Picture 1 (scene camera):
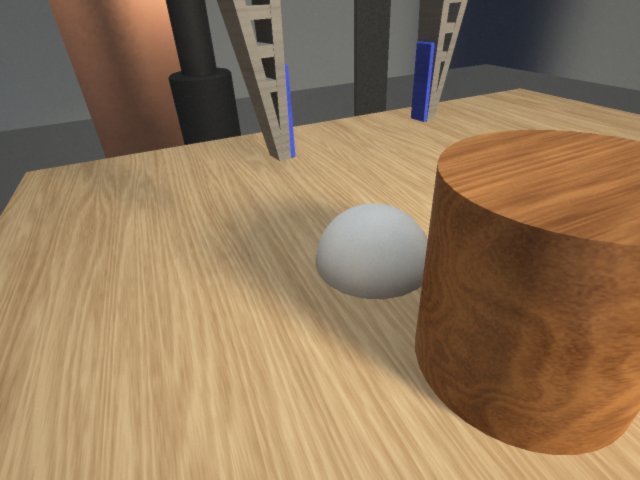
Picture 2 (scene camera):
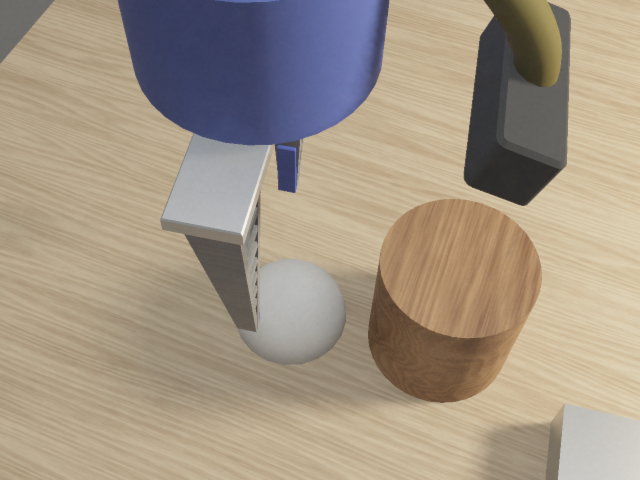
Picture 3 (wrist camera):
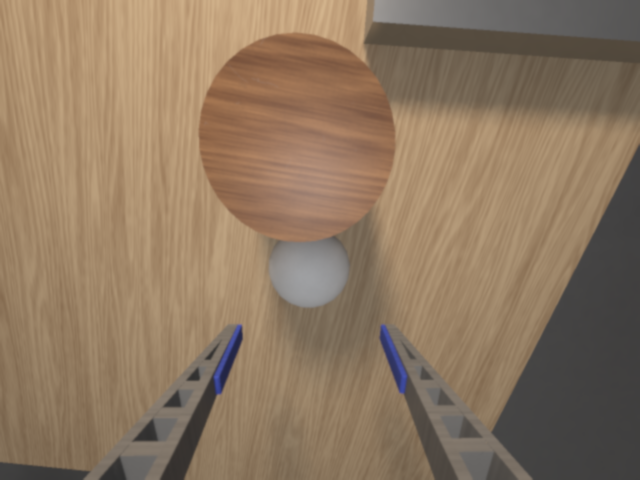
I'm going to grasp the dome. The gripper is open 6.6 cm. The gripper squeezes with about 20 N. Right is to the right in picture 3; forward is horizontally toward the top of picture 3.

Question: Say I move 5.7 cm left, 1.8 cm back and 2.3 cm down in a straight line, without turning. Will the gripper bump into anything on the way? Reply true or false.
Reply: false
